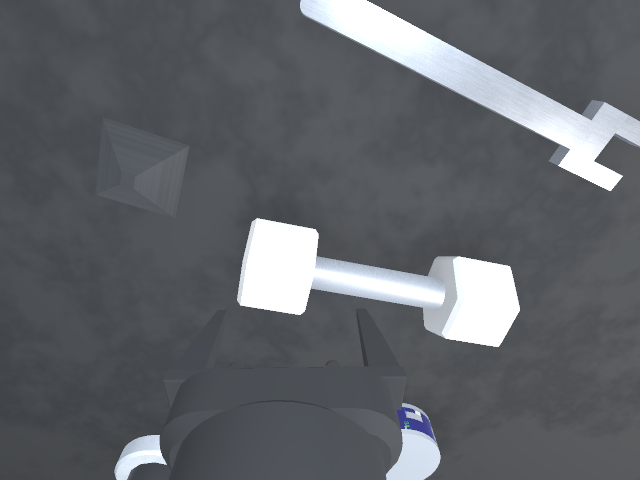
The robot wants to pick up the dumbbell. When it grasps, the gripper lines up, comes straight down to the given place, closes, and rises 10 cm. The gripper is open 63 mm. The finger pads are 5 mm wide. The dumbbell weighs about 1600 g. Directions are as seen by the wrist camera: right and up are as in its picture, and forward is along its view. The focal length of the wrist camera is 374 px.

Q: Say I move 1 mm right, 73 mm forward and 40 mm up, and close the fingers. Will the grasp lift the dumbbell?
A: No.

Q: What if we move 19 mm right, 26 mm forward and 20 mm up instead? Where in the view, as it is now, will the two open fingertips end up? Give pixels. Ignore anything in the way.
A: [273, 267] and [386, 266]

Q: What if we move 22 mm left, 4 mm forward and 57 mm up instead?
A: [185, 197] and [311, 197]

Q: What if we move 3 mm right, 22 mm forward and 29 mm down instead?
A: [243, 358] and [358, 357]

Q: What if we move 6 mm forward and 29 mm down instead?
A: [230, 368] and [356, 366]

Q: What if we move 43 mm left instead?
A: [138, 312] and [268, 311]

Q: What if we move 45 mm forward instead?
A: [245, 299] and [349, 298]

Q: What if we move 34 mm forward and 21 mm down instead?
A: [241, 338] and [350, 337]

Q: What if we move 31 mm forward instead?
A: [241, 303] and [351, 302]
